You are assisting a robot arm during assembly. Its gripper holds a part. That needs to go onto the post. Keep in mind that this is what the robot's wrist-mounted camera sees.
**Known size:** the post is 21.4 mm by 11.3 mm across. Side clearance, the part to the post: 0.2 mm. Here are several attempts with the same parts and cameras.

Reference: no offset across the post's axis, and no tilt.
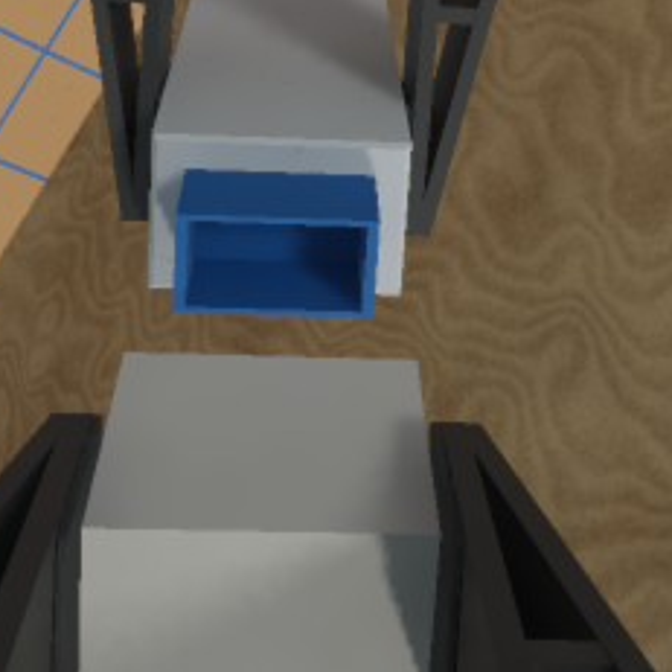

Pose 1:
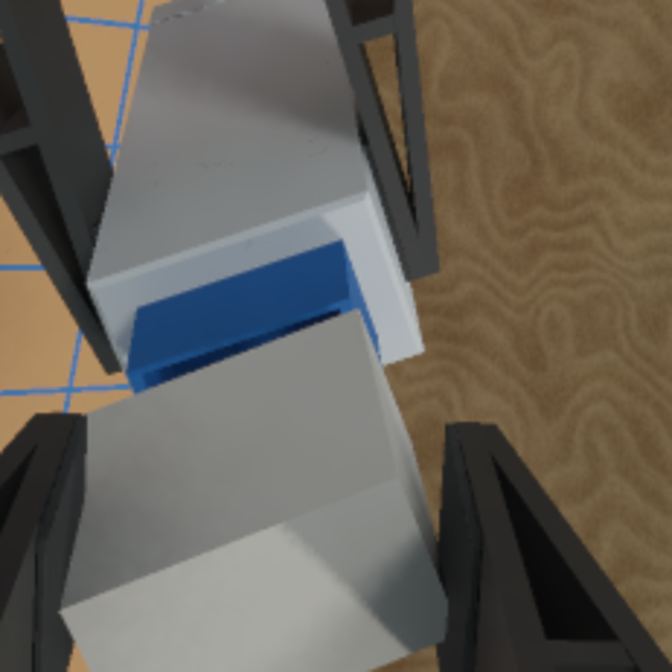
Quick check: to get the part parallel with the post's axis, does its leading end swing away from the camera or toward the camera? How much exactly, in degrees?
Away, 1°
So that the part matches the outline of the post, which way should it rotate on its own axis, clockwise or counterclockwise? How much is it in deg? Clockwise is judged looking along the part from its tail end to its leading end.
Clockwise, 1°

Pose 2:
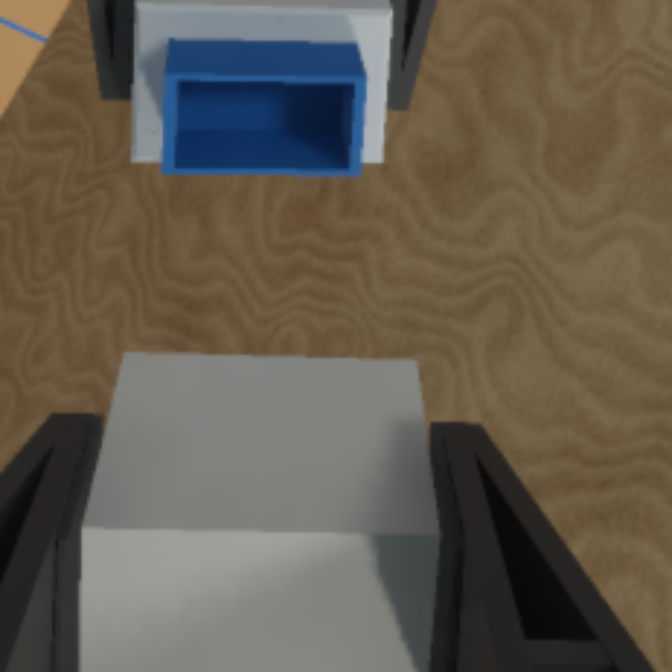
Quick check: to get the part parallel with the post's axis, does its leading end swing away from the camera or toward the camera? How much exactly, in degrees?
0°
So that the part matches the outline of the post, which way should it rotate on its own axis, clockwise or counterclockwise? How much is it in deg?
0°

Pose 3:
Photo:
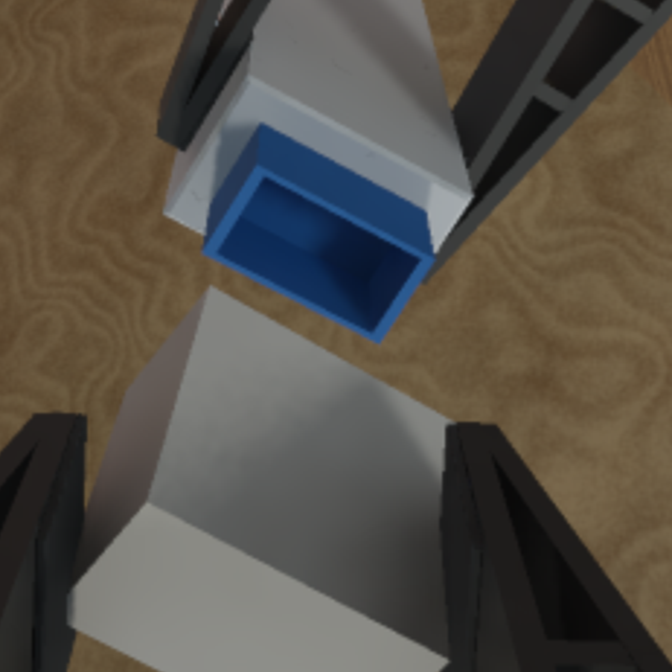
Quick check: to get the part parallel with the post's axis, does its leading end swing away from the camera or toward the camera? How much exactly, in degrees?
Away, 12°
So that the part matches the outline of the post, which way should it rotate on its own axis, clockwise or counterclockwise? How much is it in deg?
Counterclockwise, 2°

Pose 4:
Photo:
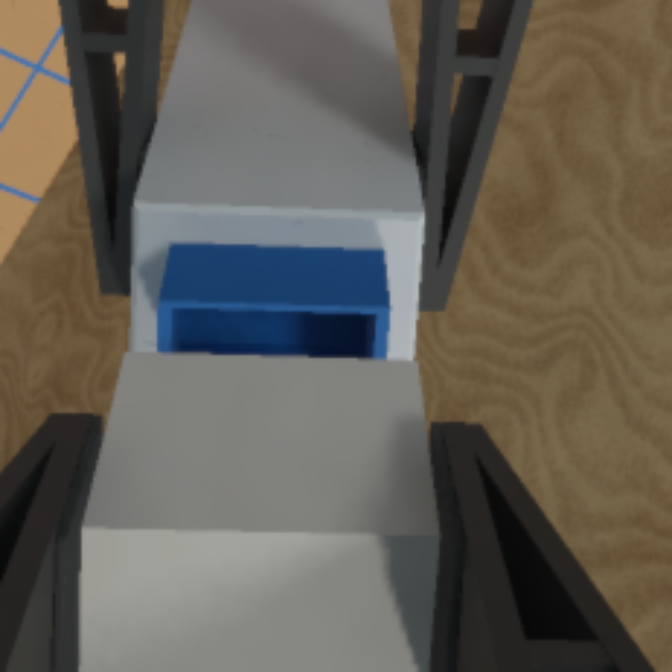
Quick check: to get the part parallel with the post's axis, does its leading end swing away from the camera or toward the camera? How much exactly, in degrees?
0°
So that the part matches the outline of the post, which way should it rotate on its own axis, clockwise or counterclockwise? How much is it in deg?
0°

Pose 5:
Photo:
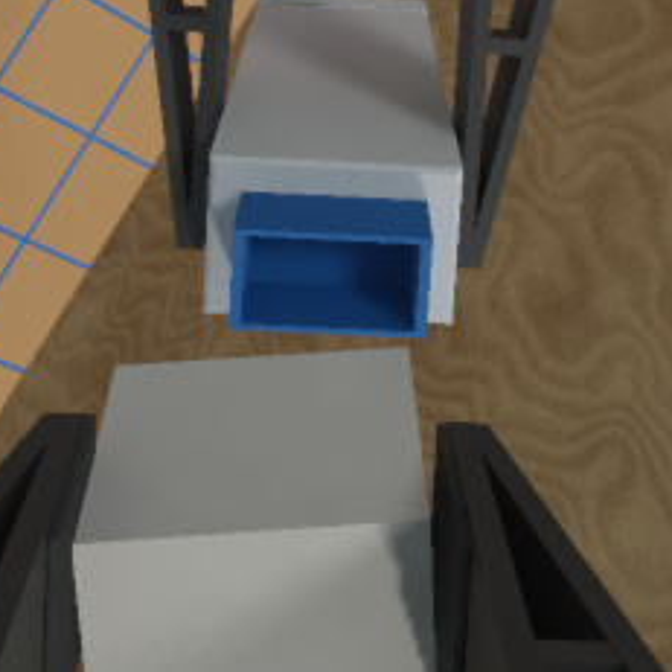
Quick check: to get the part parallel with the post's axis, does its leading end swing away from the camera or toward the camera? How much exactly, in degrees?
Away, 5°
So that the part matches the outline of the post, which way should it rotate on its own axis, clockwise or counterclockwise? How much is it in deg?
Clockwise, 6°

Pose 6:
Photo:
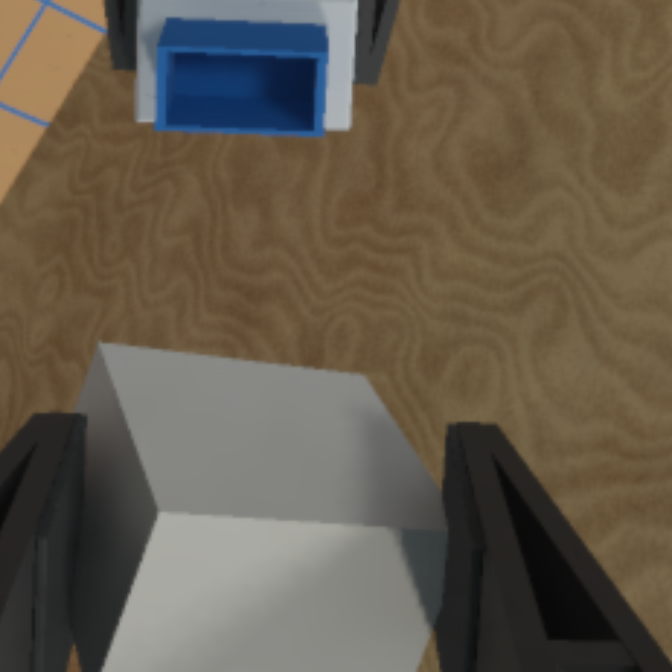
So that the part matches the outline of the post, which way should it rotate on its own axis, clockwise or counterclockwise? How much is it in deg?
Counterclockwise, 18°

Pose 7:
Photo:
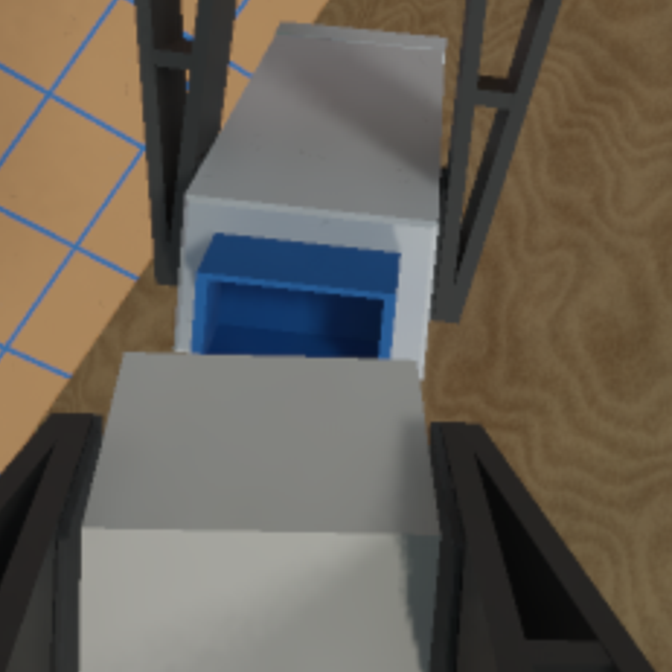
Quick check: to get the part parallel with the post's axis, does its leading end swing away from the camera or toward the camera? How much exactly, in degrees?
Away, 4°
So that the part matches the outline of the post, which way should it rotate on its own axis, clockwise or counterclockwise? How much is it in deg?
Clockwise, 1°
